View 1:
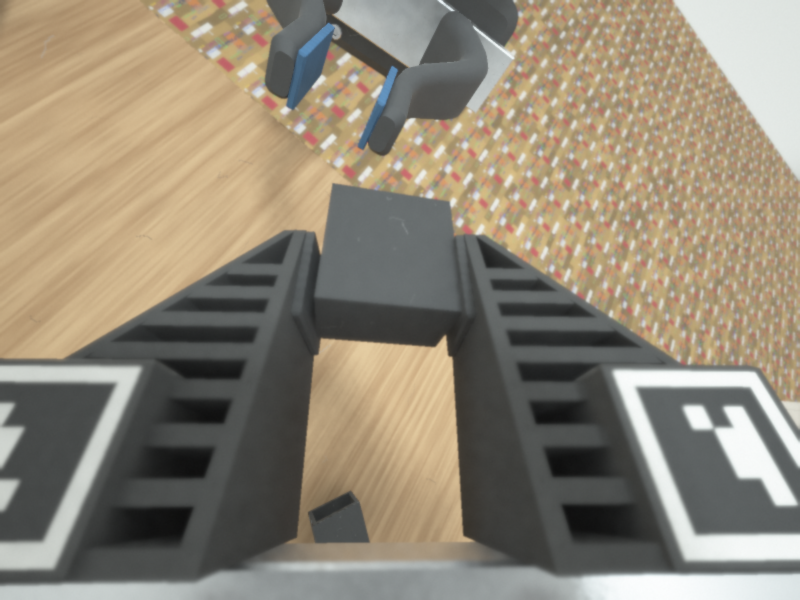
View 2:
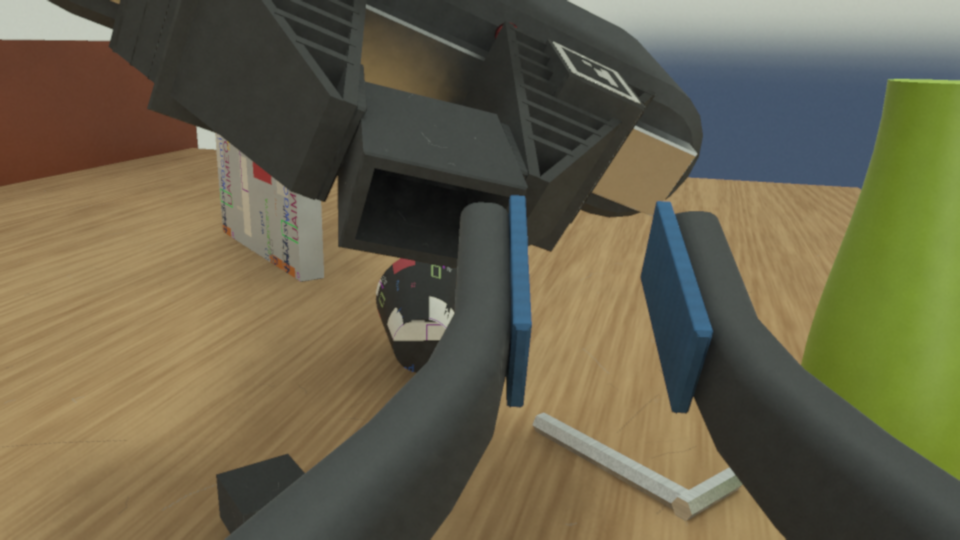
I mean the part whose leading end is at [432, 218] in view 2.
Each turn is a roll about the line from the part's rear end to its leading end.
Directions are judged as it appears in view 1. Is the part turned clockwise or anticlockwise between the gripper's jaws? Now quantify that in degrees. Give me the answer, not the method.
clockwise, 9°
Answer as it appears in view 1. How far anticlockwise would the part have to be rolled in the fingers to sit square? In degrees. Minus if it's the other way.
9
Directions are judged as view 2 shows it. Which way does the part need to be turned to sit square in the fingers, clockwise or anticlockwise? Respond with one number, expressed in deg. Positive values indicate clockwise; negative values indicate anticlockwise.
9
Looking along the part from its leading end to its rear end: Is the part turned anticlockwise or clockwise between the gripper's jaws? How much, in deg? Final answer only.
anticlockwise, 9°
